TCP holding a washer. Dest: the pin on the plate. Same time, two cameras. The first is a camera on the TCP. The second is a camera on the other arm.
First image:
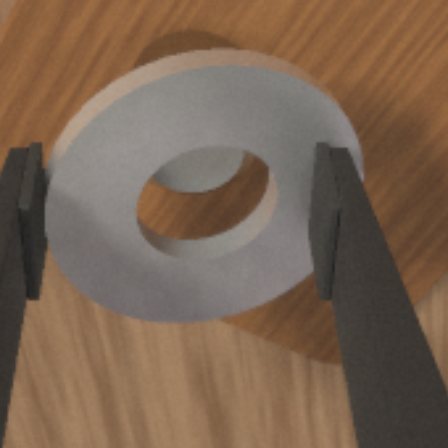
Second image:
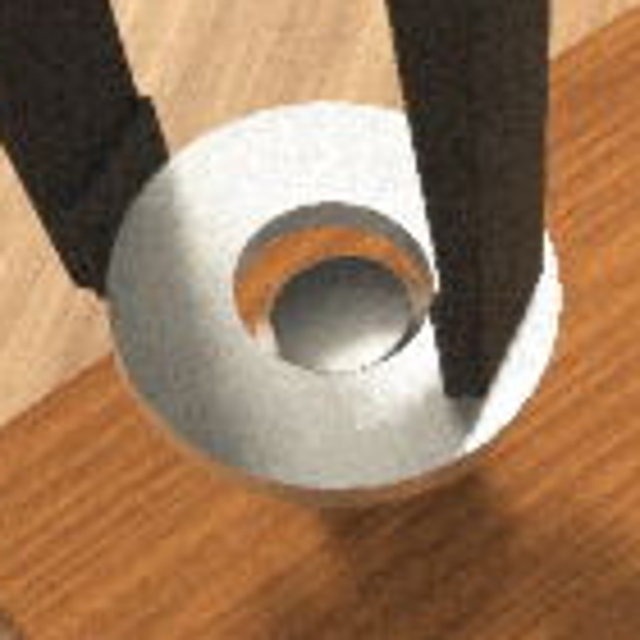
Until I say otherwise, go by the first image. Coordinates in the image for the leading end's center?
[200, 185]
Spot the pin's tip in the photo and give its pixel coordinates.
[192, 151]
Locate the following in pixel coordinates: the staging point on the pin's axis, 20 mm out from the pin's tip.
[195, 242]
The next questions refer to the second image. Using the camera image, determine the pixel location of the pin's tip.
[340, 312]
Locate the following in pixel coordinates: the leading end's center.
[332, 308]
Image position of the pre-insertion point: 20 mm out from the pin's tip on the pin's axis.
[308, 187]
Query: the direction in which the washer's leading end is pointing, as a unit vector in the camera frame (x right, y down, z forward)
[-0.16, 0.54, 0.83]
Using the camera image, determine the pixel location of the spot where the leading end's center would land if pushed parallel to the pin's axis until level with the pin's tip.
[339, 334]
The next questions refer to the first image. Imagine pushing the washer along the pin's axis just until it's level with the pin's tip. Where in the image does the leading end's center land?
[199, 166]
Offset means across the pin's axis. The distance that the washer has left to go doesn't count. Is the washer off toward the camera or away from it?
away
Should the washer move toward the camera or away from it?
toward
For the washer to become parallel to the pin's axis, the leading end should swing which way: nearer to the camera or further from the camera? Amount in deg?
further, 1.2°
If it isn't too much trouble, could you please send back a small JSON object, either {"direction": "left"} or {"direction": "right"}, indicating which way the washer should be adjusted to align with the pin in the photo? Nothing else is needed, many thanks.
{"direction": "left"}
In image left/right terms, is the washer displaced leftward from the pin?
No
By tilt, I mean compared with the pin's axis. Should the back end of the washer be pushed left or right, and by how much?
Left, 11.3°
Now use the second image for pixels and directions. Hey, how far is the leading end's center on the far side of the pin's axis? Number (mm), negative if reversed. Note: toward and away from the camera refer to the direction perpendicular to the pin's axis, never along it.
-3
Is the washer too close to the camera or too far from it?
Too close
